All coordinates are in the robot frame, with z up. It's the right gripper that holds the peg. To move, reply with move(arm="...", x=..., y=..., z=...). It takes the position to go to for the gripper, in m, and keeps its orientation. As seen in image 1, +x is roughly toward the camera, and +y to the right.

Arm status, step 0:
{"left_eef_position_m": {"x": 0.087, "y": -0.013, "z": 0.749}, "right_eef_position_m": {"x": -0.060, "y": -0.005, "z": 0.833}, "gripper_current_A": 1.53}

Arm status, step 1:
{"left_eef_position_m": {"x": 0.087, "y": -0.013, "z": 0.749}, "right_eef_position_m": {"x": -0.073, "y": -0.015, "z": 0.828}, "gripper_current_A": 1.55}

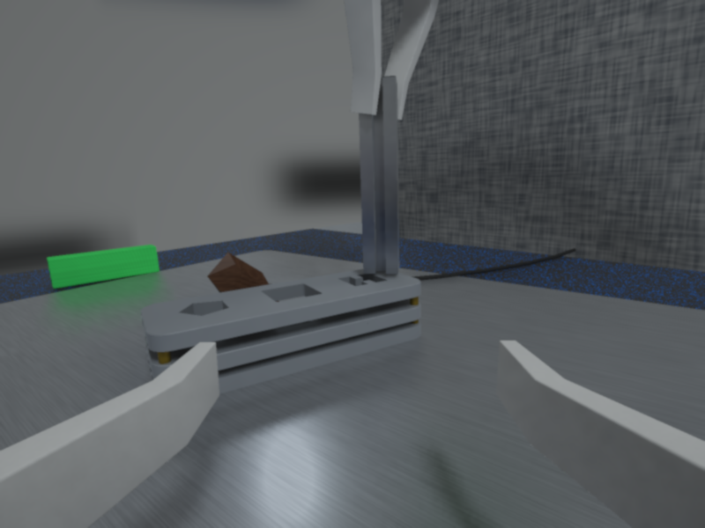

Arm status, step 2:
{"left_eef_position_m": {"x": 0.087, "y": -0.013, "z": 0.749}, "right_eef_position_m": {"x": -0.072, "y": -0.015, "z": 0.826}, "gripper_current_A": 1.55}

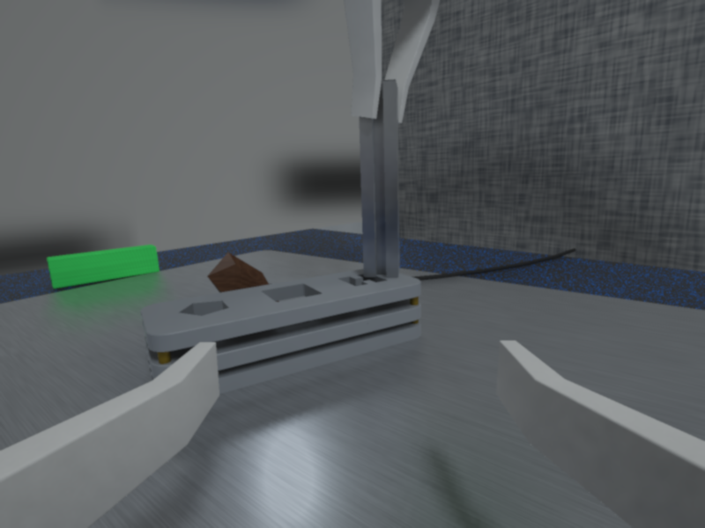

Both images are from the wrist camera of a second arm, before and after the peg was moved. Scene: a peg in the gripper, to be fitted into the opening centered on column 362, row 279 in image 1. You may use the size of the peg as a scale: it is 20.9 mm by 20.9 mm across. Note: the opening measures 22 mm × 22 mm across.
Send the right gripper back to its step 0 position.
move(arm="right", x=-0.060, y=-0.005, z=0.833)

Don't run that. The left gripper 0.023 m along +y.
move(arm="left", x=0.087, y=0.010, z=0.749)
